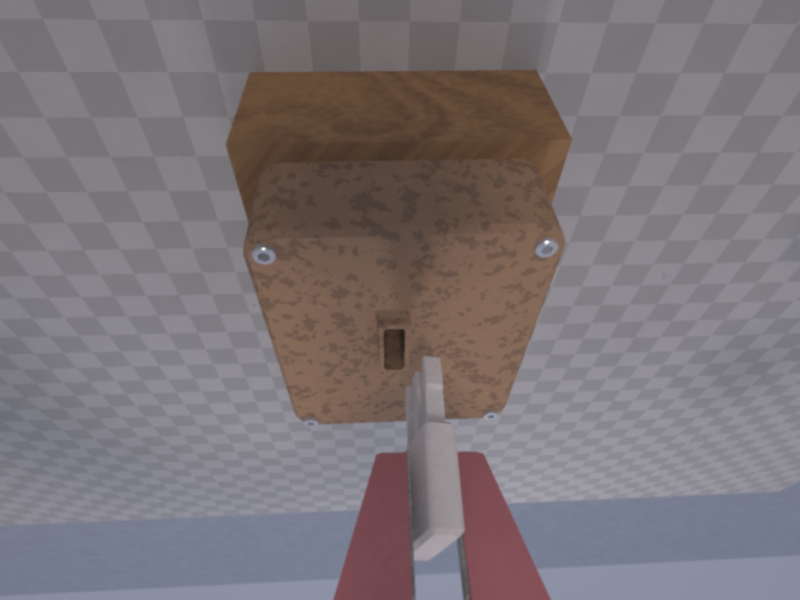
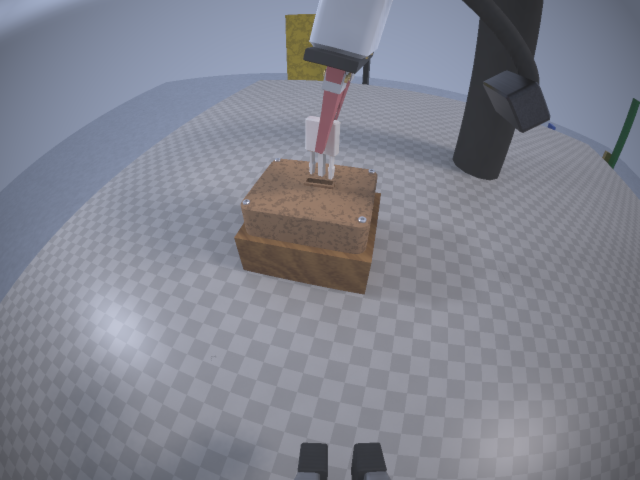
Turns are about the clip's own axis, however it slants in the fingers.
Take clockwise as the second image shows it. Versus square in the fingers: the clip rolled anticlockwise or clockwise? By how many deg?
15° clockwise
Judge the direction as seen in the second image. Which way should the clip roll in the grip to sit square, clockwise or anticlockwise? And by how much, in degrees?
15° anticlockwise
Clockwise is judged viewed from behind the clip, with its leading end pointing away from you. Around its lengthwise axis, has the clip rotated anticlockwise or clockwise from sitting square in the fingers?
Clockwise
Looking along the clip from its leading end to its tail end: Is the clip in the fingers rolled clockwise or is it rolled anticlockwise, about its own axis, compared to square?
Anticlockwise
